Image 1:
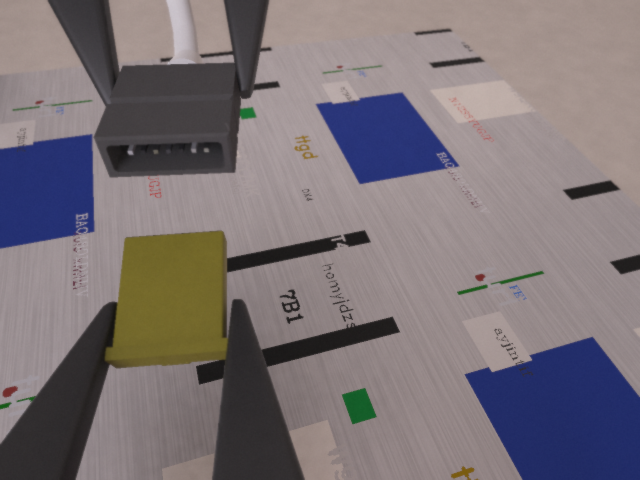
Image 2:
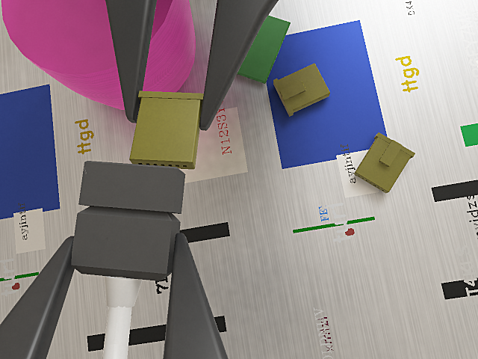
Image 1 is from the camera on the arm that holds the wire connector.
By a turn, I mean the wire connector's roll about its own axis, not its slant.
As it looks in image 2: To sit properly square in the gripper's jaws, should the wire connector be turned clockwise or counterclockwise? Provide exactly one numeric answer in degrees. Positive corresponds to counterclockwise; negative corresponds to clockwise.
-1
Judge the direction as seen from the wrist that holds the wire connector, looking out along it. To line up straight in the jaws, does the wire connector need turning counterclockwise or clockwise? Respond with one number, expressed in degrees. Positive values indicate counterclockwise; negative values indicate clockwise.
1
